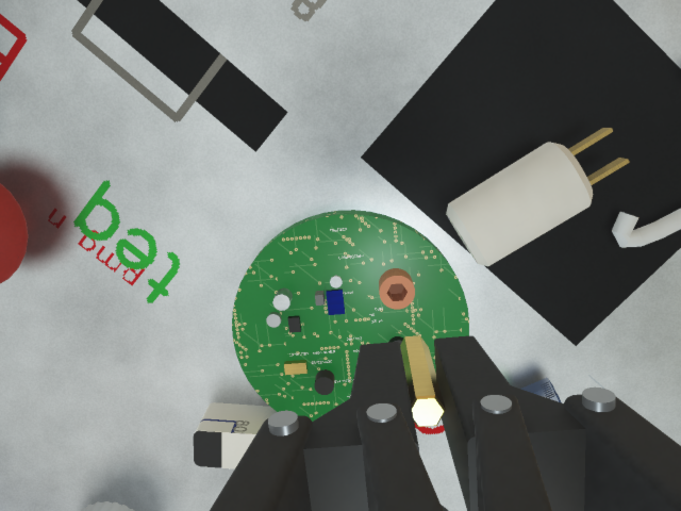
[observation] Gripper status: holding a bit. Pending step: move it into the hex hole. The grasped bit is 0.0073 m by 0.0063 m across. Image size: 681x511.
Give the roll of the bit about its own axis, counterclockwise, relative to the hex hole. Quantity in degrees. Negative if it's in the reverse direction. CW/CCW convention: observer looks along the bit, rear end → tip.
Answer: 0.0
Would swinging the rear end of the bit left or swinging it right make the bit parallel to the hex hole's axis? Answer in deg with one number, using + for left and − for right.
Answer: -0.4
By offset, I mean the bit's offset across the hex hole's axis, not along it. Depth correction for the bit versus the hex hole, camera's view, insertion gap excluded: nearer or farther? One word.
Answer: farther
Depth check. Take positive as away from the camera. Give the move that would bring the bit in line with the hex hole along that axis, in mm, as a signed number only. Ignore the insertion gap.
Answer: +9.9
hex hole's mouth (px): [397, 292]
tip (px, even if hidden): [413, 347]
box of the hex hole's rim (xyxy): [387, 283, 407, 301]
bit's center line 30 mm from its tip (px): [426, 410]
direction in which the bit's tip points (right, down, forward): [0.04, -0.23, 0.97]
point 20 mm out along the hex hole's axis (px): [401, 311]
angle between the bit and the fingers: 2.2°
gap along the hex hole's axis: 72.3 mm
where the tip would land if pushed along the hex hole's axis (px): [394, 266]
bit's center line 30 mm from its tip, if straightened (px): [427, 413]
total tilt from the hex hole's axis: 1.2°
